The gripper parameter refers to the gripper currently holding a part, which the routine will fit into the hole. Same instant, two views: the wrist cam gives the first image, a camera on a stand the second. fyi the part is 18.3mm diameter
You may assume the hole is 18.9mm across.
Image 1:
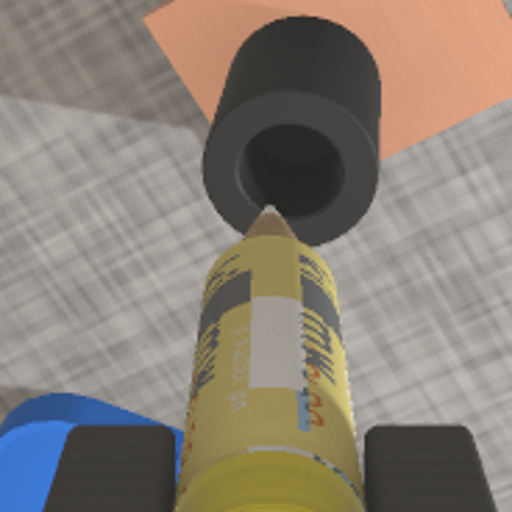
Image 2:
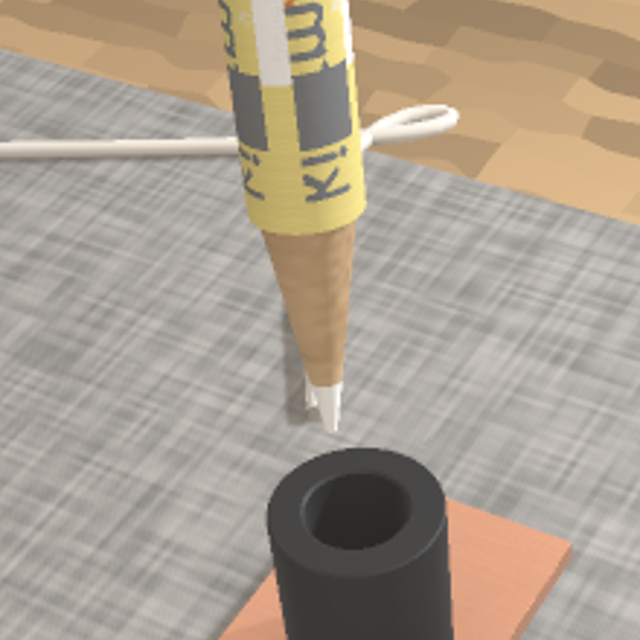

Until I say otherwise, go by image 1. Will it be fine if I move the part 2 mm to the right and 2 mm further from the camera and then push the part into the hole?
Not yet. Tilt the part's tail end 3 degrees to the left and 11 degrees further from the camera, pivoting on its leading end. Then make that move, and push it straight in.
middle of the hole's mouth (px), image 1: [289, 172]
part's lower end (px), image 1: [269, 210]
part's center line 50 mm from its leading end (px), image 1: [269, 325]
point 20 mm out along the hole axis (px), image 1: [280, 224]
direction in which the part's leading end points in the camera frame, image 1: [0.00, -0.29, 0.96]
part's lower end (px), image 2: [331, 430]
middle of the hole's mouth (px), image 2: [355, 508]
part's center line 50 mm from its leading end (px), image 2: [299, 146]
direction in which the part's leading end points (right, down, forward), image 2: [0.08, 0.77, 0.63]
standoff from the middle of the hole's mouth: 19 mm
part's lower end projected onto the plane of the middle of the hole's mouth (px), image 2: [341, 507]
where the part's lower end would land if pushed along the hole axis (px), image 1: [278, 163]

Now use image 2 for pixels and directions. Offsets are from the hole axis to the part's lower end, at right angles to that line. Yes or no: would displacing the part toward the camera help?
Yes

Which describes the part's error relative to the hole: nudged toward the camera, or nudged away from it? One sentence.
It's nudged away from the camera.
